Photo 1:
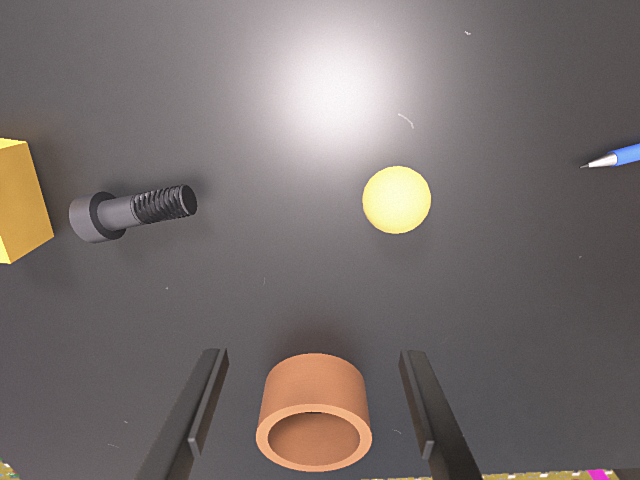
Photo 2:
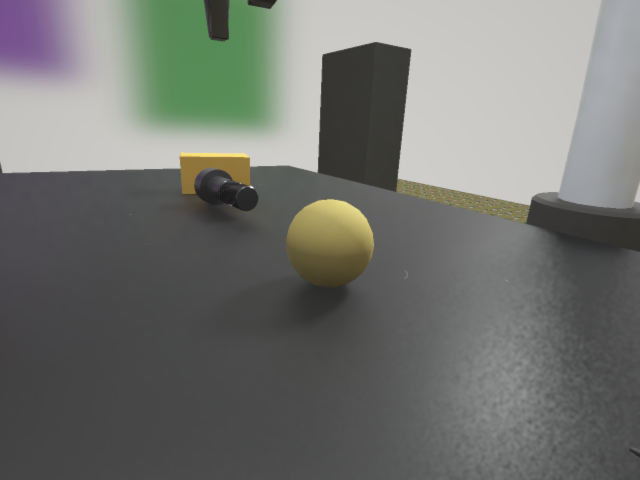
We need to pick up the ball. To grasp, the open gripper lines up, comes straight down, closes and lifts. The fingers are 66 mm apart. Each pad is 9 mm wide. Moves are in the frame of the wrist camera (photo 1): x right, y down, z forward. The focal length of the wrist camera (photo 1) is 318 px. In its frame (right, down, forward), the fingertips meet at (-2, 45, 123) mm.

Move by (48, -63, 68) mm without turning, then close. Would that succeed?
Yes

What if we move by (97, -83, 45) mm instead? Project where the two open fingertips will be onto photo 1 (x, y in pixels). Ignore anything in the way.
(436, 168) and (562, 168)

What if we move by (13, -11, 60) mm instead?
(280, 298) and (395, 299)

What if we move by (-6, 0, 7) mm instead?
(218, 349) and (380, 351)

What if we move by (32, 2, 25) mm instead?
(311, 341) and (453, 342)
